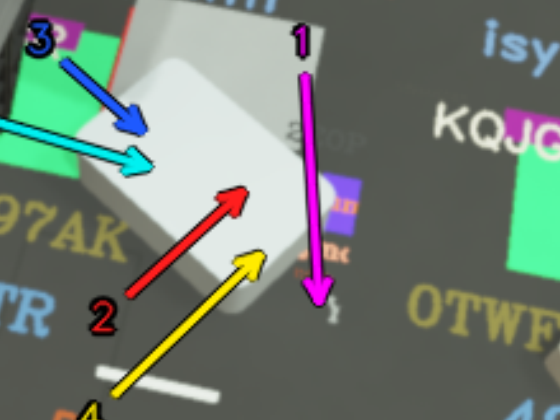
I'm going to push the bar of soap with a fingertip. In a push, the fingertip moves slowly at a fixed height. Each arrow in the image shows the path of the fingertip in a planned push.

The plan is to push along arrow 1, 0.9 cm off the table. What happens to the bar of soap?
It slides, and turns clockwise by about 25° (seen from above).
